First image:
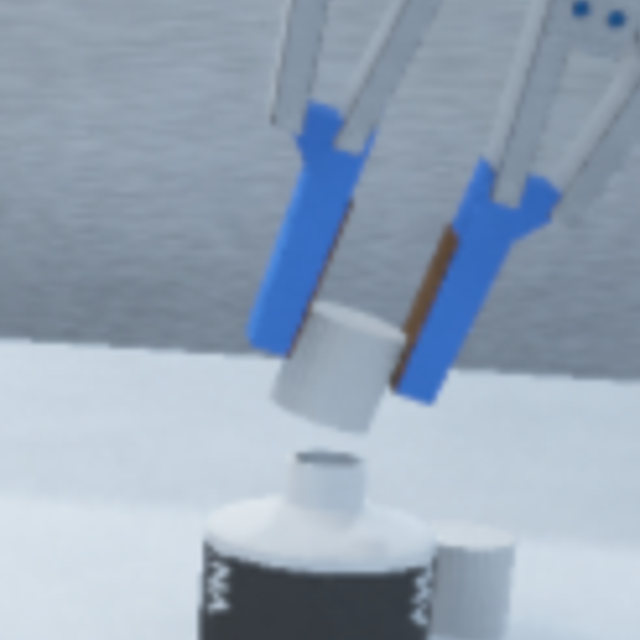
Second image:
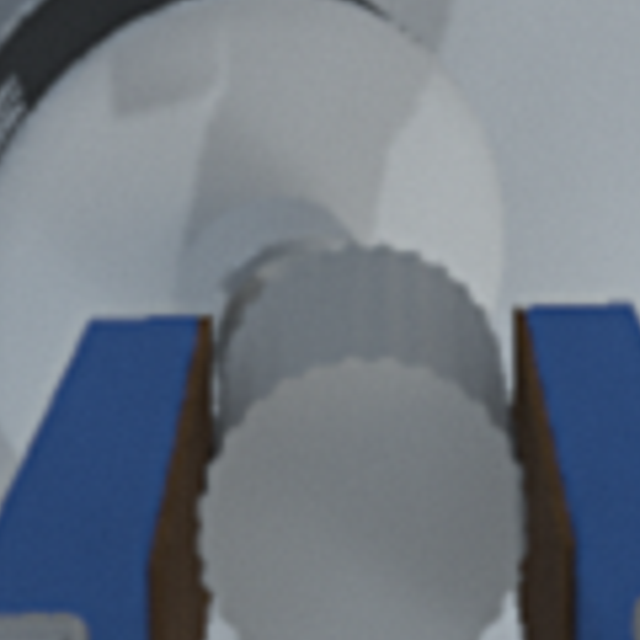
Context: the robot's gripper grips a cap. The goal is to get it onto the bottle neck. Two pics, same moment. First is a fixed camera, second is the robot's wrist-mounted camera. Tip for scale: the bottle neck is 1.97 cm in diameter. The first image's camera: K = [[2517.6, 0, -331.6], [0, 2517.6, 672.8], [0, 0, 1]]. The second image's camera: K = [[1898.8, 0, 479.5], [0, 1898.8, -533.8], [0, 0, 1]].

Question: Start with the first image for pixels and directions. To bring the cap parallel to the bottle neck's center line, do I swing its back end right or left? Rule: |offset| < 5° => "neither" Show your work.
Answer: Leading end at [318, 413]
20 mm back along its center line: [349, 337]
If it were straight, that would be at [325, 332]
The difference has a component of 24.7 px right
At about 4.23 px/mm, that's 24.7 / 4.23 = 5.8 mm
Its back end leans asin(5.8 / 20) = 17° that way, so its leading end points left
=> left
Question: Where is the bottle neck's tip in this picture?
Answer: [327, 458]
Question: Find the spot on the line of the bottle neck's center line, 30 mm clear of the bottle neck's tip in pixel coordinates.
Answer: [338, 338]
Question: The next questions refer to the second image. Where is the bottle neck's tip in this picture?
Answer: [297, 339]
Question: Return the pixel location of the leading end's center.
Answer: [363, 387]
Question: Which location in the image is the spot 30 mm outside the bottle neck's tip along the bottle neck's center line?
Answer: [394, 490]
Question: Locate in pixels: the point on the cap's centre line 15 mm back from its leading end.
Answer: [363, 466]
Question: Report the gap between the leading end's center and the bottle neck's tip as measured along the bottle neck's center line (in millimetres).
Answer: 11.2
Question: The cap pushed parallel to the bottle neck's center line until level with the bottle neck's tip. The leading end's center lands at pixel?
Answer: [329, 336]
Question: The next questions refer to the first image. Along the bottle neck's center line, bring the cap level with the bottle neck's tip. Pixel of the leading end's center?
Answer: [314, 457]
